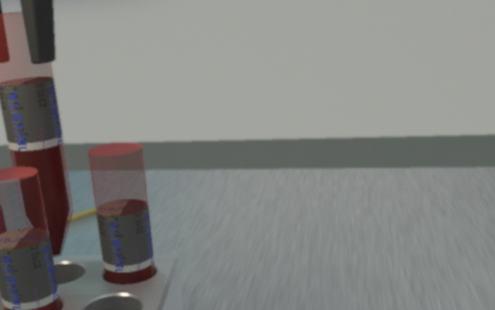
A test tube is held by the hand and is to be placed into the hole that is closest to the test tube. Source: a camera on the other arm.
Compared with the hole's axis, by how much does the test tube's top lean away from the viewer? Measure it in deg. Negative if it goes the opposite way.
0
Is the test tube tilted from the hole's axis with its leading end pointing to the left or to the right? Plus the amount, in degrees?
0°
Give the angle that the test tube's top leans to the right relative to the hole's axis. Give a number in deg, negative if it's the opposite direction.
0
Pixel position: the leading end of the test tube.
(55, 255)
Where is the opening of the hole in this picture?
(58, 272)
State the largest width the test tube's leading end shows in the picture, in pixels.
13 px
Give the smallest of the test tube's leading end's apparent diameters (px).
5 px
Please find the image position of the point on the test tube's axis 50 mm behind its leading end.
(35, 140)
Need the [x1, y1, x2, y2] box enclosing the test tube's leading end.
[49, 252, 61, 257]
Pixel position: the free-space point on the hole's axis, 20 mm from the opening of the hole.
(51, 230)
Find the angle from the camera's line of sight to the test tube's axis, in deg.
68°
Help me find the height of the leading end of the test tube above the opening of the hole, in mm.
8.4 mm
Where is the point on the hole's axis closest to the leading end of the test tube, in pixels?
(55, 255)
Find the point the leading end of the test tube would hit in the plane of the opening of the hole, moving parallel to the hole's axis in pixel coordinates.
(58, 272)
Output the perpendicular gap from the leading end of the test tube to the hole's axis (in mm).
0.1 mm
